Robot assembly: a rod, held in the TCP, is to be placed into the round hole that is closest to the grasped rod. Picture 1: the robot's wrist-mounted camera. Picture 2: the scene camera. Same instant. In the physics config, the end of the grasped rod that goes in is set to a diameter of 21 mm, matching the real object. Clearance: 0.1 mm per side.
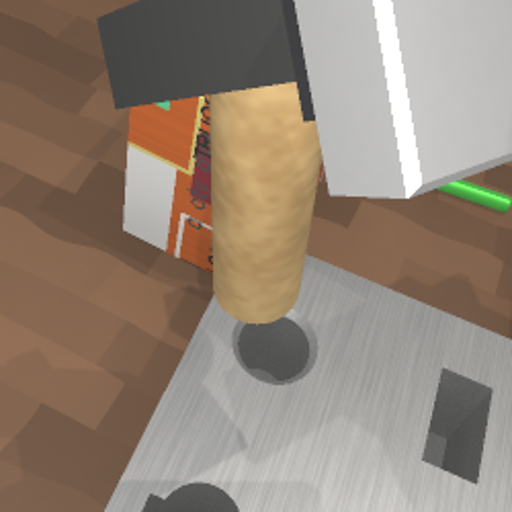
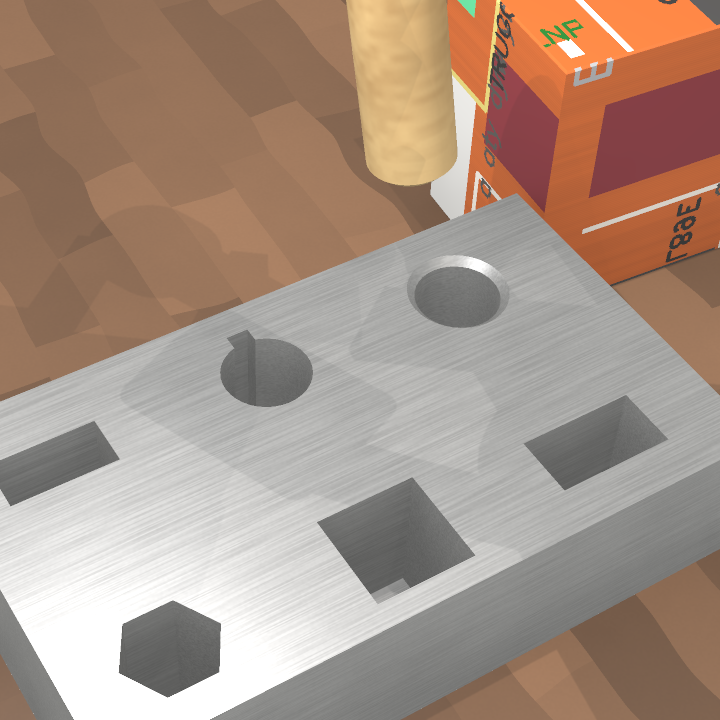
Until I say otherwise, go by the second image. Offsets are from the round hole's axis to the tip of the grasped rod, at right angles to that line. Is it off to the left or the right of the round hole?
left

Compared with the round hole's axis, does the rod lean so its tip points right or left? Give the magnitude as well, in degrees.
right, 7.9°

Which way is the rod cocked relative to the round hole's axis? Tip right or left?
right

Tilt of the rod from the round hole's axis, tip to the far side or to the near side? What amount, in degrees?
near side, 1.2°

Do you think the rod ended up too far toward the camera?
No

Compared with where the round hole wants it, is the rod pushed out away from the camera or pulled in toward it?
Pushed out
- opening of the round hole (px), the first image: [275, 343]
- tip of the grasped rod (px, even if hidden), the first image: [256, 287]
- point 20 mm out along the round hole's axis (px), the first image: [288, 307]
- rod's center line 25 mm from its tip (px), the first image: [260, 231]
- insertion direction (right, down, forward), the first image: [-0.17, 0.67, 0.72]
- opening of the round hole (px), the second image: [458, 290]
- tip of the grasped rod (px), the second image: [412, 162]
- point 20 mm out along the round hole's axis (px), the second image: [464, 230]
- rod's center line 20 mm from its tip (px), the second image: [405, 91]
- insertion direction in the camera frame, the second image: [-0.04, 0.68, 0.73]
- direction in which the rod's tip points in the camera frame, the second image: [0.10, 0.70, 0.71]
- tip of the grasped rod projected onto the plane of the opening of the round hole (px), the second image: [402, 283]
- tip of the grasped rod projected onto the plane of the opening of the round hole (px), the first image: [233, 361]
